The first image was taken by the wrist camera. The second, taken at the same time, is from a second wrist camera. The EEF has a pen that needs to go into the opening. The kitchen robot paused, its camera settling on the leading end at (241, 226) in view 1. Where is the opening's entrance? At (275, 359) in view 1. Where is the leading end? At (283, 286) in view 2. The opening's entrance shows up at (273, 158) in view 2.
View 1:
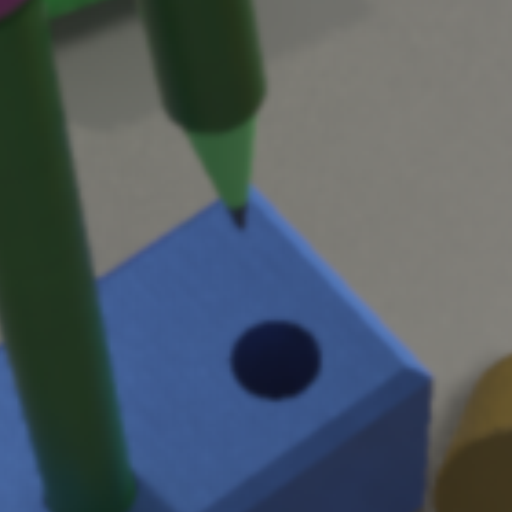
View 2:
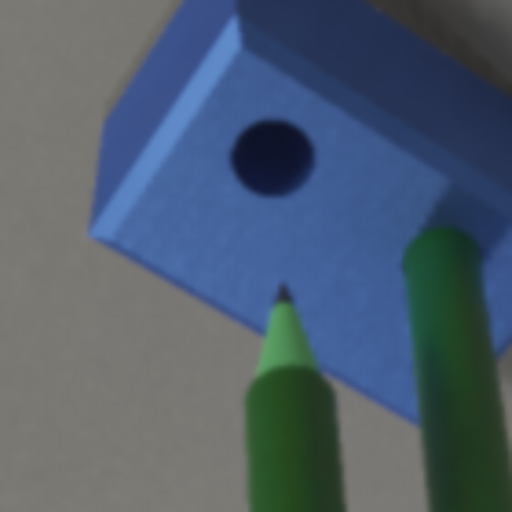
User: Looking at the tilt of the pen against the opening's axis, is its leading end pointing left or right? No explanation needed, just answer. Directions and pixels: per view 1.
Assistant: right
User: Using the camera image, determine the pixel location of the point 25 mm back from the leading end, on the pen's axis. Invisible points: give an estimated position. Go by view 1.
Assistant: (203, 40)
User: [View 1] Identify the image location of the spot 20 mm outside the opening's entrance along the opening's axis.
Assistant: (269, 241)
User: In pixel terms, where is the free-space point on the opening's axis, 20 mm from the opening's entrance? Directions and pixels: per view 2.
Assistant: (273, 252)
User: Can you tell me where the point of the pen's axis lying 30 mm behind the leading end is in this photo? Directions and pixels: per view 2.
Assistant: (295, 479)
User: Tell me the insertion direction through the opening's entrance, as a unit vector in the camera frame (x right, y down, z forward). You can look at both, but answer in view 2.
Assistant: [-0.02, -0.66, 0.75]
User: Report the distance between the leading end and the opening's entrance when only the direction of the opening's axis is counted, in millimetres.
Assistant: 22.6 mm
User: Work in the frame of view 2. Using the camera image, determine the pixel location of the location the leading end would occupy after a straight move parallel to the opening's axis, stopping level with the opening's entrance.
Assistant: (281, 178)
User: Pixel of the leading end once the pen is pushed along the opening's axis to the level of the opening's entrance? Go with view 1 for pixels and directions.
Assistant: (251, 361)
